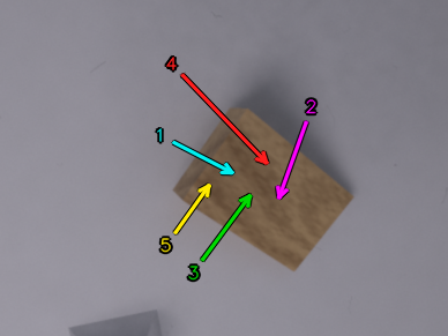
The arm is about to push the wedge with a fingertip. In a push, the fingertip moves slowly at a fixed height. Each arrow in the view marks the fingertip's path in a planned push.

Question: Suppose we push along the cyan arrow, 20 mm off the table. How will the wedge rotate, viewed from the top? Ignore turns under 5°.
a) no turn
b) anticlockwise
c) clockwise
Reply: a
